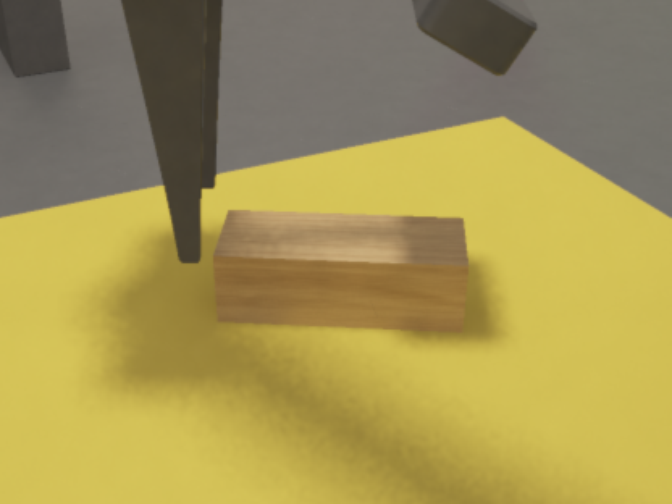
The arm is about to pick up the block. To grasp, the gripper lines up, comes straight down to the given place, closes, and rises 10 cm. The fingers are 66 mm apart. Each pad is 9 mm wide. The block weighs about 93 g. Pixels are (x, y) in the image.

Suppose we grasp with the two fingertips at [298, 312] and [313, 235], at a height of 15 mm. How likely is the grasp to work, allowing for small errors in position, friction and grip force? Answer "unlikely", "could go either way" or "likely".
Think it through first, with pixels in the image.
Way in: clear.
The fingers overlap it by 19 mm from their tips.
Width at the pads: 41 mm
Once gripped, the pads press on it head-on.
Weight: about 93 g
Center of mass: [341, 269], 16 mm horizontally from the middle of where it's gripped
The pads can hold that.
Answer: likely
